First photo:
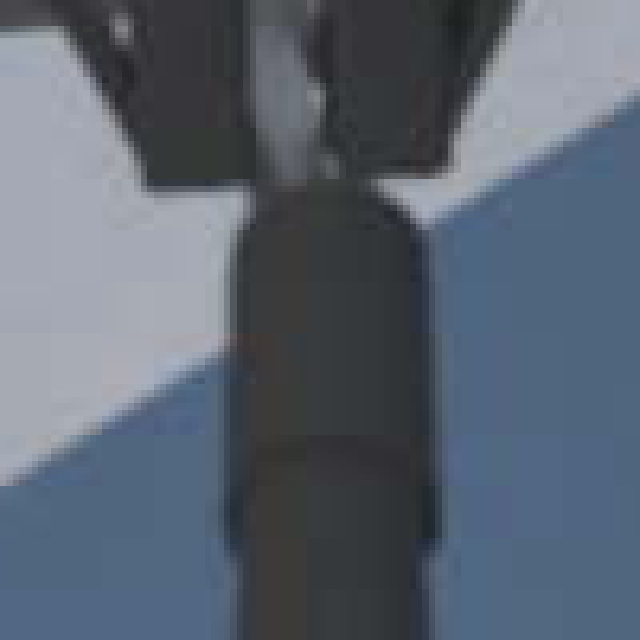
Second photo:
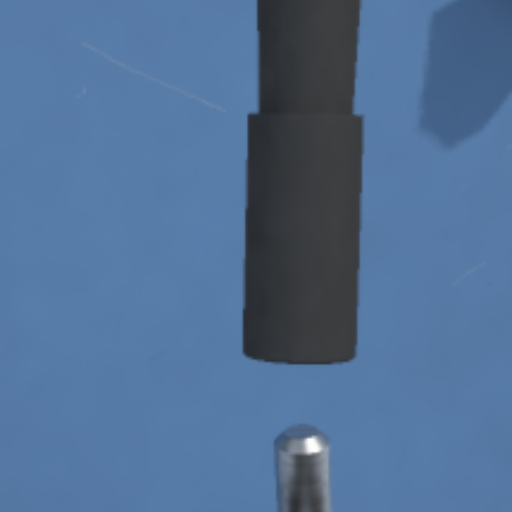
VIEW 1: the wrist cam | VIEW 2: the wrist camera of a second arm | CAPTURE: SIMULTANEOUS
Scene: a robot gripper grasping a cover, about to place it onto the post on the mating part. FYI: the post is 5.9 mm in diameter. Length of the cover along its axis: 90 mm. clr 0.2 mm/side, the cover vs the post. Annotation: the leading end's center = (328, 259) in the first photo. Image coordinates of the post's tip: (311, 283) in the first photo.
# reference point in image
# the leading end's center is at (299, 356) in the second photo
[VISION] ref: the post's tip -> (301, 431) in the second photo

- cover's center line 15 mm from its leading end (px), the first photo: (330, 420)
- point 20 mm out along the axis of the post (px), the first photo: (340, 414)
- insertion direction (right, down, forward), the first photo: [0.00, -0.45, 0.89]
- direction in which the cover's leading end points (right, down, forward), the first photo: [0.06, -0.65, 0.76]
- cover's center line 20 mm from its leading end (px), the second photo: (304, 152)
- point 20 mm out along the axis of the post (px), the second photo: (294, 250)
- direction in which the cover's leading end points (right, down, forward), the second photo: [-0.02, 1.00, 0.09]
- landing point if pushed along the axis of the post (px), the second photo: (303, 455)
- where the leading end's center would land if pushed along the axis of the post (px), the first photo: (313, 194)
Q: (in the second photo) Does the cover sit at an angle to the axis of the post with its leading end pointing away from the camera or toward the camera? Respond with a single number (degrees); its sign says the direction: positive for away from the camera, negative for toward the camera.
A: -14
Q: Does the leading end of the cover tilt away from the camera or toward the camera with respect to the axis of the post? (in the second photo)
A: toward
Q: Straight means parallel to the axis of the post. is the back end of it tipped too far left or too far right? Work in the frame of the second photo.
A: right
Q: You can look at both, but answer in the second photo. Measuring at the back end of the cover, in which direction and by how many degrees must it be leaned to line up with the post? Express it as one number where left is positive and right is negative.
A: +4°
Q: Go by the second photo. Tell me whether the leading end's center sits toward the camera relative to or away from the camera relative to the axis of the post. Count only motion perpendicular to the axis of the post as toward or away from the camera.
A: toward
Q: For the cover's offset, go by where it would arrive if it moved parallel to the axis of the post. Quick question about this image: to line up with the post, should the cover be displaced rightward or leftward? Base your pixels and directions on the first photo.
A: It should be displaced leftward.
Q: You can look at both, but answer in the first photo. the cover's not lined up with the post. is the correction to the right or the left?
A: to the left
